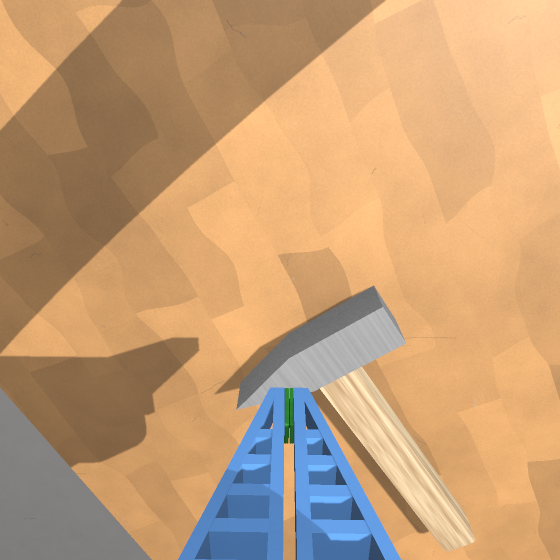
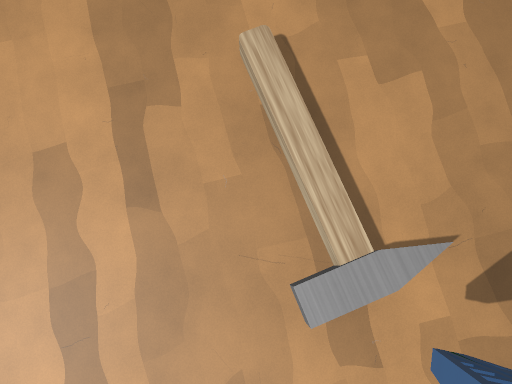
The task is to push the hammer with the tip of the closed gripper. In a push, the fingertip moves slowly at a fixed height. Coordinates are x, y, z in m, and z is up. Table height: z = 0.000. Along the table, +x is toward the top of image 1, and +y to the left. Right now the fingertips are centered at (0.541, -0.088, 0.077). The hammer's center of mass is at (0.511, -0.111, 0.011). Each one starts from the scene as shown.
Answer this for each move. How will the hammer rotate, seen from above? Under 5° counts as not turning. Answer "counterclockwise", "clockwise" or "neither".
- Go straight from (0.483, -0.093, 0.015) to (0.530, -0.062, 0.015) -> clockwise
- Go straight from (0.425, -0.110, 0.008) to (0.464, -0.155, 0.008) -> counterclockwise
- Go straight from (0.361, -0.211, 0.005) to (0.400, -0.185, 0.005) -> neither
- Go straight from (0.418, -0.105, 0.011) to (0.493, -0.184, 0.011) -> counterclockwise
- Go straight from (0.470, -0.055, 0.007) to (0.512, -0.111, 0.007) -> neither
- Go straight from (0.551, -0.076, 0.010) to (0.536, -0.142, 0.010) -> clockwise
